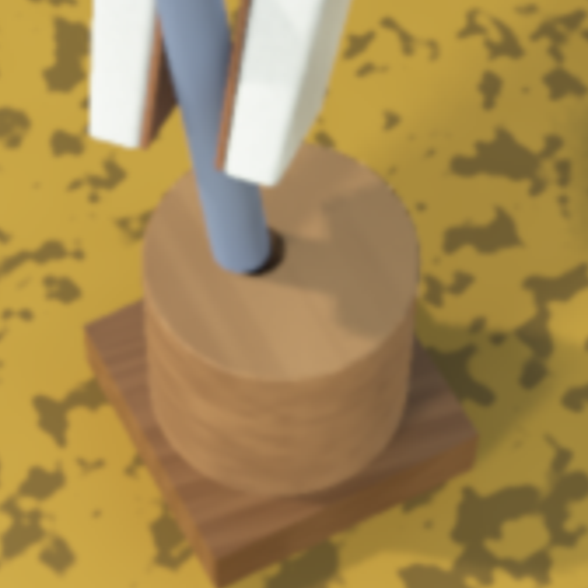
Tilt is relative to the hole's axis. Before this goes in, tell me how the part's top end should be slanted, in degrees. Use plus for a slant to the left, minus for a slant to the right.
-6°
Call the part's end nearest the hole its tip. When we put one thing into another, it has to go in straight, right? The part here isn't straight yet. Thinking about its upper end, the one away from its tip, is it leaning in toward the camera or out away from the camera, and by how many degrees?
In toward the camera, 2 degrees.
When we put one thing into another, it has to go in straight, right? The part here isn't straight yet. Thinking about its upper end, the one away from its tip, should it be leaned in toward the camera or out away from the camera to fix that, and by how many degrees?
Out away from the camera, 2 degrees.
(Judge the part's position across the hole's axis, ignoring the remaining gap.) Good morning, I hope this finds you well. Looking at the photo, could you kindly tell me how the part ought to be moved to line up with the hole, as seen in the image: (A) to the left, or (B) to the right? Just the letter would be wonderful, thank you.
B
